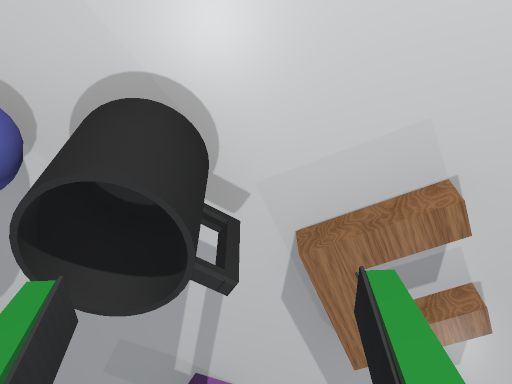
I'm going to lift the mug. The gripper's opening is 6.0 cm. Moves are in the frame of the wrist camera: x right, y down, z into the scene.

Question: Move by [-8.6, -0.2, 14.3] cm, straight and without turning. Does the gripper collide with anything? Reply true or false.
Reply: true
